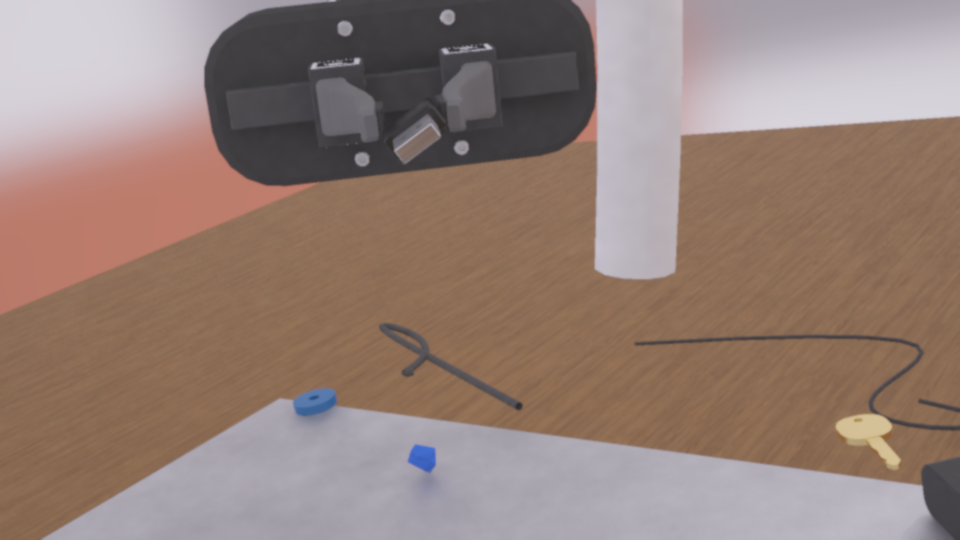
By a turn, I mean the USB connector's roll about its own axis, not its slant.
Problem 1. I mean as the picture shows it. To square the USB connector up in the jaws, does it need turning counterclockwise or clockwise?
Clockwise

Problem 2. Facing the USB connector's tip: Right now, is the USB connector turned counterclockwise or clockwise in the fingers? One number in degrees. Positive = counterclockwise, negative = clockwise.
31

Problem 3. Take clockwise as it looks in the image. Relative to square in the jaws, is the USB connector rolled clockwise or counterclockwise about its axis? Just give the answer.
Counterclockwise
